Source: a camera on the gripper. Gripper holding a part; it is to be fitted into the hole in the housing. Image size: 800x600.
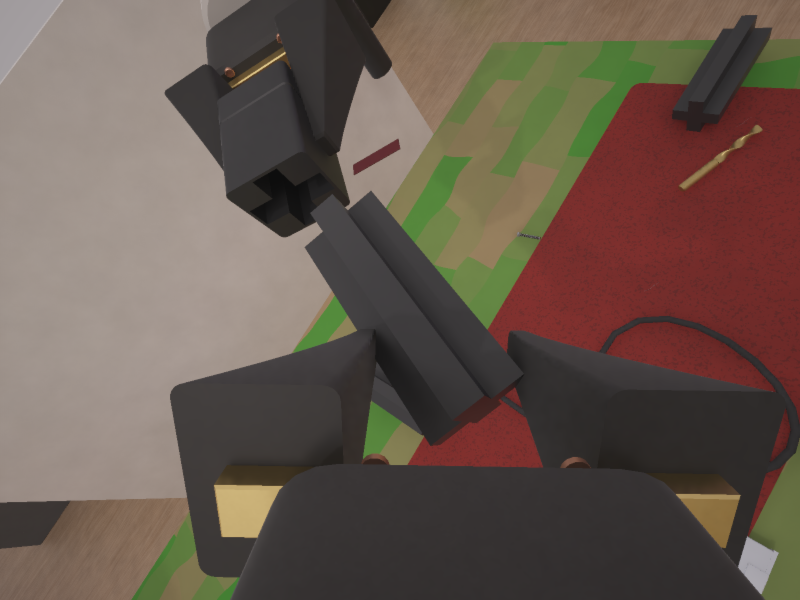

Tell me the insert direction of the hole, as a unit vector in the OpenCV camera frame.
[-0.27, -0.86, 0.44]

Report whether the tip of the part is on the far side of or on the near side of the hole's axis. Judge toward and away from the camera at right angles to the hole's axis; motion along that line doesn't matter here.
near side

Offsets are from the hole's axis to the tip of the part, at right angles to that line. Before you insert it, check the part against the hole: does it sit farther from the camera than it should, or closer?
Closer

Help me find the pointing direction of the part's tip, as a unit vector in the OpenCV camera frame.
[-0.53, -0.71, 0.46]

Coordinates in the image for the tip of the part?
[344, 225]

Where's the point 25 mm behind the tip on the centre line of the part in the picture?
[373, 265]

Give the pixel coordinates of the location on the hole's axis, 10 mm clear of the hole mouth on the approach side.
[295, 217]

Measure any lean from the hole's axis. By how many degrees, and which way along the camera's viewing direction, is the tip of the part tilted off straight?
6° away from the camera

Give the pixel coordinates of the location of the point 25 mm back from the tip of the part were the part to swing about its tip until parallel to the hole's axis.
[356, 274]

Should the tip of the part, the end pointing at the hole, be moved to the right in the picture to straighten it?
Yes

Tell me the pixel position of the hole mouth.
[292, 199]

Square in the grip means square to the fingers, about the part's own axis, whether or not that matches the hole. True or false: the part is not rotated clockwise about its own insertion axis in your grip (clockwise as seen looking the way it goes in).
True

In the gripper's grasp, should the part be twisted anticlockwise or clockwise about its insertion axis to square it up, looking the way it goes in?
Clockwise

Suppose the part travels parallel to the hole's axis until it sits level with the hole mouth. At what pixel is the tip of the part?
[334, 188]

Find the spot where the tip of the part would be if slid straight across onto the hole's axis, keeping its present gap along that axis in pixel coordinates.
[299, 237]

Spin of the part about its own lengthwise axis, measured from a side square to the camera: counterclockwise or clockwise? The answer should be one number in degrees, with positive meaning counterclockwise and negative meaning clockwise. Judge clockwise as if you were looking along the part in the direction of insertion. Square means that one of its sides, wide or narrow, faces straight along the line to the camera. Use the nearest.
+7

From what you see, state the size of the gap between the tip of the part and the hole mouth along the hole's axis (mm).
20.9
